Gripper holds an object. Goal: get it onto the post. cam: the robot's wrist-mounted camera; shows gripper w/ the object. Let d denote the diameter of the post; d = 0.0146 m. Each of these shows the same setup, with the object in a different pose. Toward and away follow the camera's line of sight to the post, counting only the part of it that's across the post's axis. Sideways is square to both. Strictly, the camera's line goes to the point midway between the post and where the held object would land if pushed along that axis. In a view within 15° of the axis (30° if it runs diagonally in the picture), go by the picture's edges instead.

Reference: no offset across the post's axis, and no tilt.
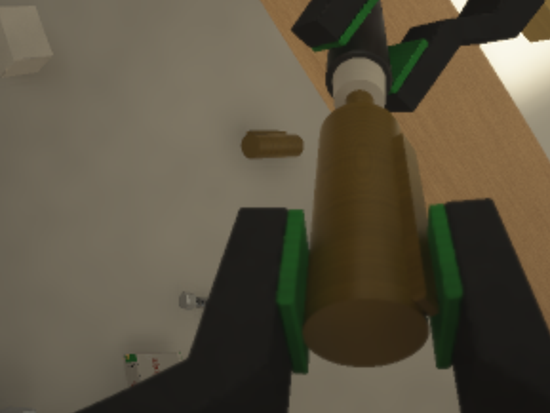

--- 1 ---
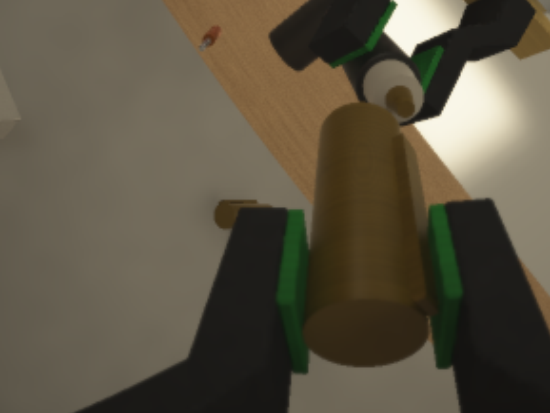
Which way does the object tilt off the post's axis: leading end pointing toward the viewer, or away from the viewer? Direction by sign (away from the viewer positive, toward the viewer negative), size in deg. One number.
-5

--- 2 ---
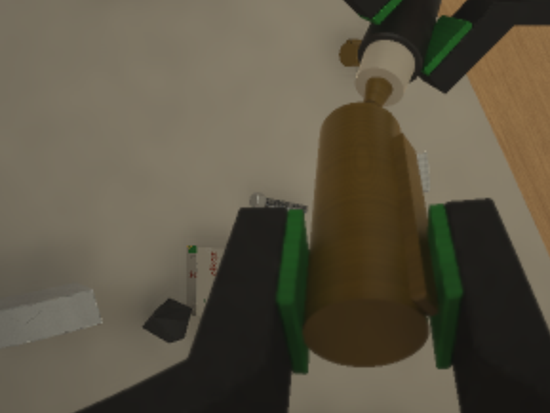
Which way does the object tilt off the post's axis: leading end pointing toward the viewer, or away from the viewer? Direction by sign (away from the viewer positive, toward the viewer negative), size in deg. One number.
17
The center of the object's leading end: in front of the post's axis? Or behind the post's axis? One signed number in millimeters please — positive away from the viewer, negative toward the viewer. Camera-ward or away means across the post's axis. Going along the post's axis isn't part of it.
-2

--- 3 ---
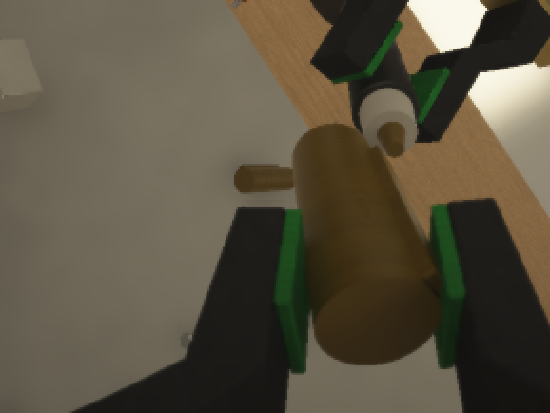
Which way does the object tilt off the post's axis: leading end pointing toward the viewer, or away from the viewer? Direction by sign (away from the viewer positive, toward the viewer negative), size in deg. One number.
5

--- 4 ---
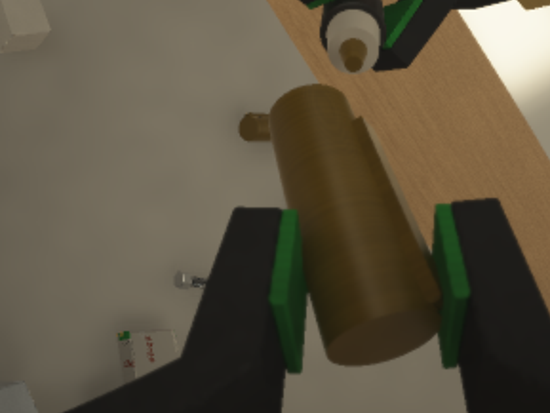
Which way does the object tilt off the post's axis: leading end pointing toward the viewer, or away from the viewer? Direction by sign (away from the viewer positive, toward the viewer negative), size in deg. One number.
-9
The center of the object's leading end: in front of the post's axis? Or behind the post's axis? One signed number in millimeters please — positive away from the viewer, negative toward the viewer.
6

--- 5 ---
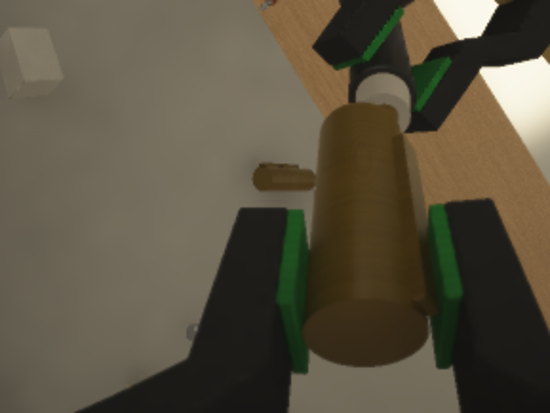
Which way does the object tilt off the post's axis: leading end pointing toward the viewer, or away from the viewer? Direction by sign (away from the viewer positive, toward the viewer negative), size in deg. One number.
-5
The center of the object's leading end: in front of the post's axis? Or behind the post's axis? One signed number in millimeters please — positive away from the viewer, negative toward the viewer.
-1

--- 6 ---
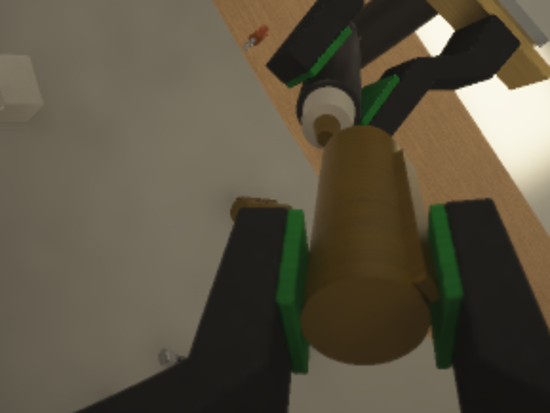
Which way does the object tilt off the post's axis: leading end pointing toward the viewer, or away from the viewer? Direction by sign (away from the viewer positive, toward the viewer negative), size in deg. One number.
0
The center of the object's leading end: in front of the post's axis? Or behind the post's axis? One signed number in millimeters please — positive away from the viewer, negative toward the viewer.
2

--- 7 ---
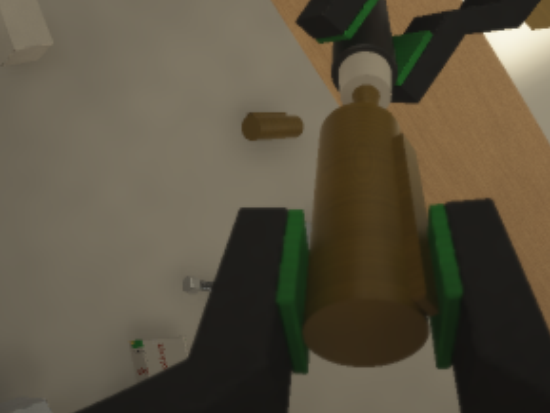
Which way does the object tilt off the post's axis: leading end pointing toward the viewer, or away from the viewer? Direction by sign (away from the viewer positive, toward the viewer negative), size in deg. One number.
3
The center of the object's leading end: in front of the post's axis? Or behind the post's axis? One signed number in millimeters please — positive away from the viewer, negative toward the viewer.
0
